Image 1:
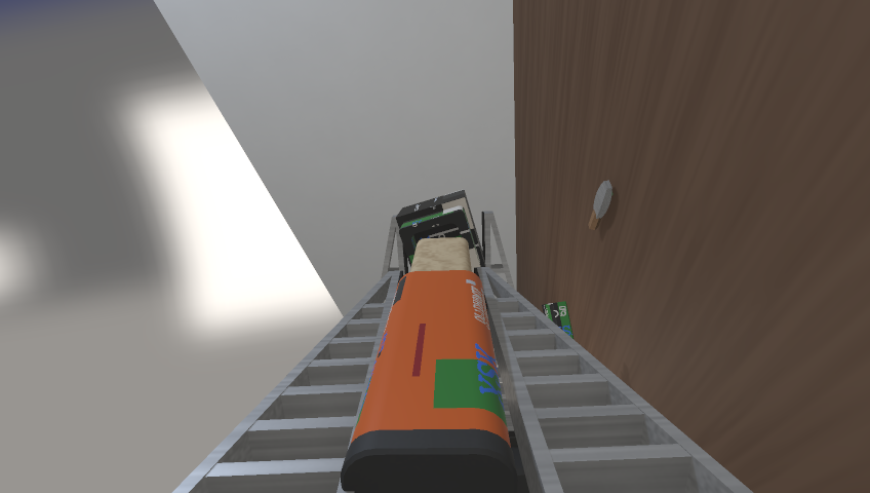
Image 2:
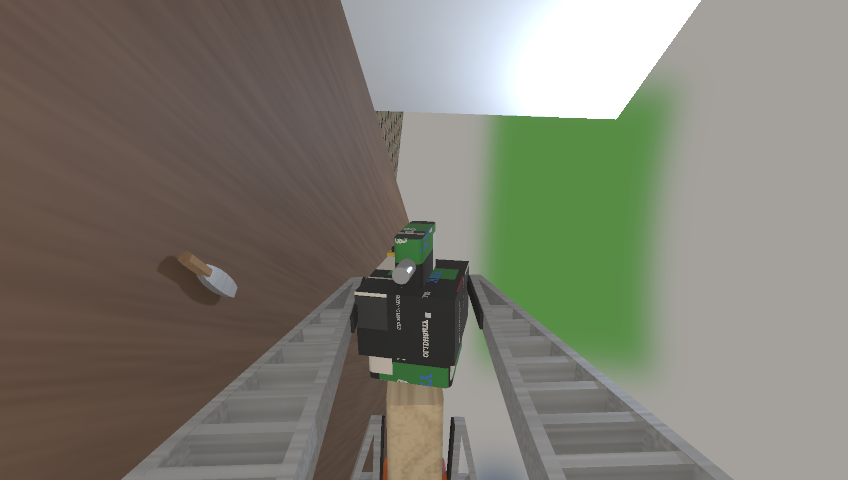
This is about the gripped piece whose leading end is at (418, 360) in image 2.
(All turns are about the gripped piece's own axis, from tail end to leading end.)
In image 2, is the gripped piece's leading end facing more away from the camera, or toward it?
away
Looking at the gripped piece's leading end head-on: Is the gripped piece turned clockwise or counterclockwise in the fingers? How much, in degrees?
14 deg counterclockwise
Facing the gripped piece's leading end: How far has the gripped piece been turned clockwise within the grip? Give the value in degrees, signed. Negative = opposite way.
-14
